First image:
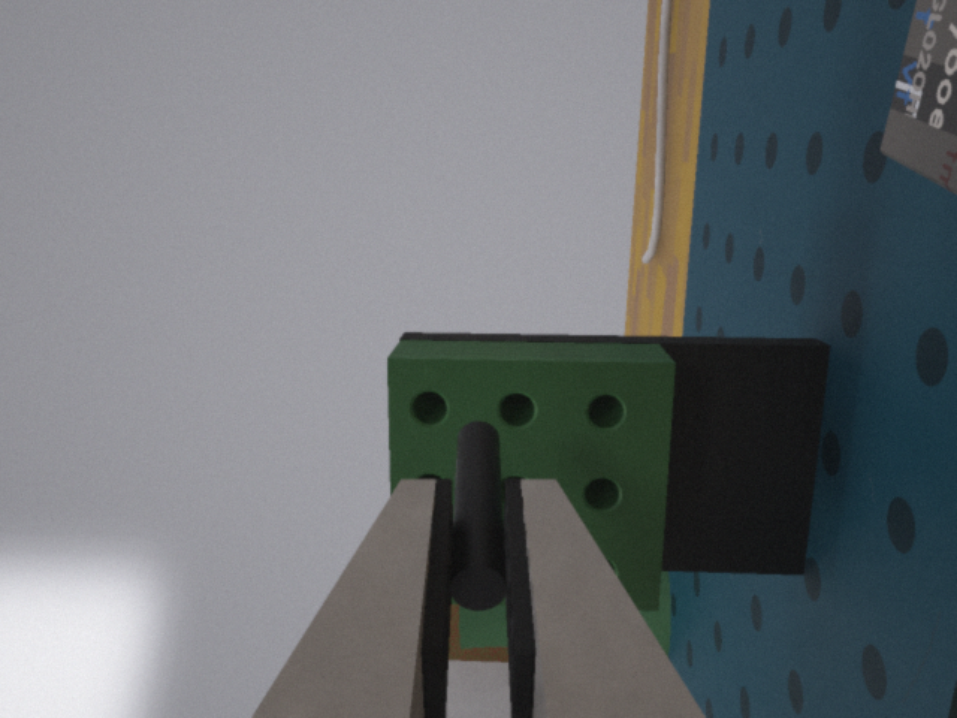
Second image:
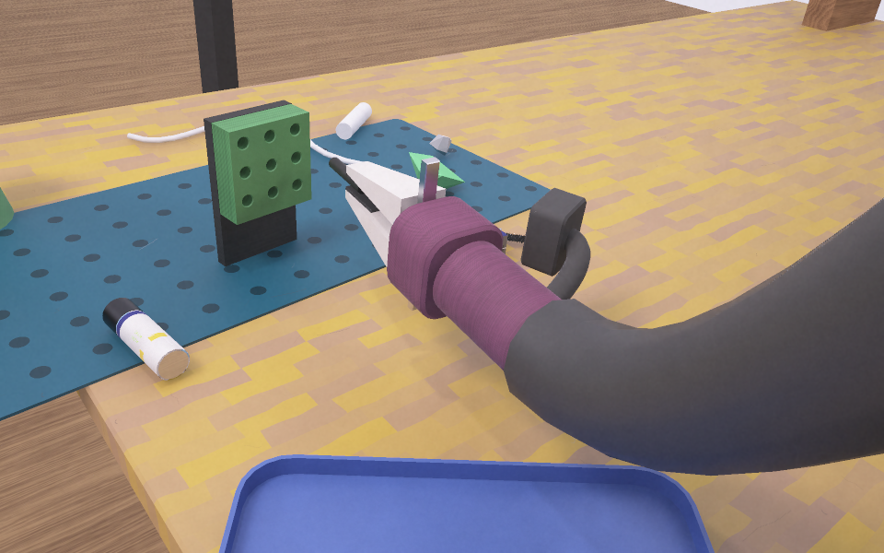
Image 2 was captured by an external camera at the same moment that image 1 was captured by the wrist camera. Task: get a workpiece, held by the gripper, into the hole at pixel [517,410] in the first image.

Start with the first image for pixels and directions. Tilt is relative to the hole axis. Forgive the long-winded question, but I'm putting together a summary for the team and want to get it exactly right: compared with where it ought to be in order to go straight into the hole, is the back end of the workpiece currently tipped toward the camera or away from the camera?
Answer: Away
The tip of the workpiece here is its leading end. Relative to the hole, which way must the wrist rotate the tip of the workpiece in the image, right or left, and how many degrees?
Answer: Right, 4 degrees
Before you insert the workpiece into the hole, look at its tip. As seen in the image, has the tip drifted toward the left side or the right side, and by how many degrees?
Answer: The left side, 4 degrees
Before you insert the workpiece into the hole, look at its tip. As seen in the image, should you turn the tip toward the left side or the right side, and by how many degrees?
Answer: The right side, 4 degrees
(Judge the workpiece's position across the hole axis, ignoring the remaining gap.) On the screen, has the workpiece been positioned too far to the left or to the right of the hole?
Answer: It has been positioned too far to the left.
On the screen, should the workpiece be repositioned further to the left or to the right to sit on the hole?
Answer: It should be repositioned further to the right.
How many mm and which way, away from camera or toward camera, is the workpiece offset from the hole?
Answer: 4.7 mm toward the camera.
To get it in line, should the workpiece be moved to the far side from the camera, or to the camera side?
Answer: To the far side from the camera, 4.7 mm.
